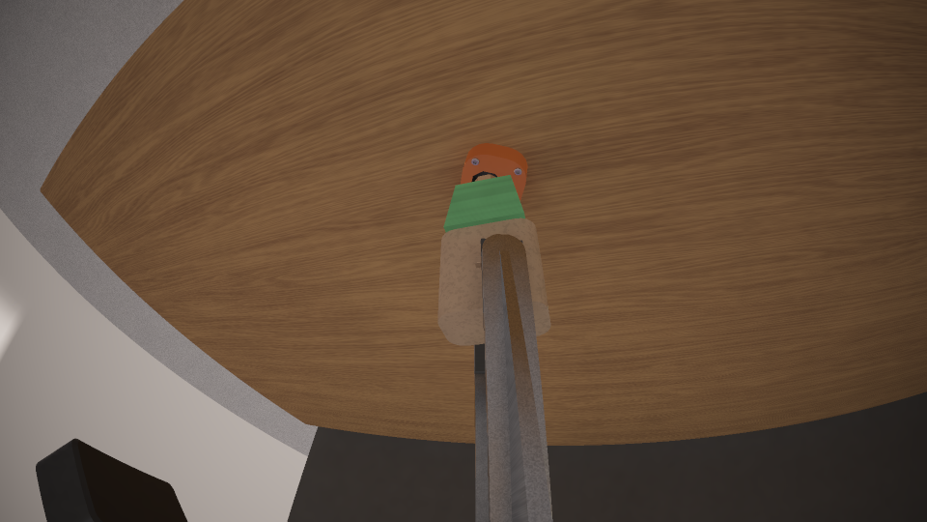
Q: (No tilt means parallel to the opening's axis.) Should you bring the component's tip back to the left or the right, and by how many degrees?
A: The right, 10°
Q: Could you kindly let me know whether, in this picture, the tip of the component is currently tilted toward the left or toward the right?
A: The tip is tilted toward the left.
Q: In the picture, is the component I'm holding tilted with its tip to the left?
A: Yes
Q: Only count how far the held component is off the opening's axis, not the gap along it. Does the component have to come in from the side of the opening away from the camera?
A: No
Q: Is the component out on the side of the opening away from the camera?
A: No
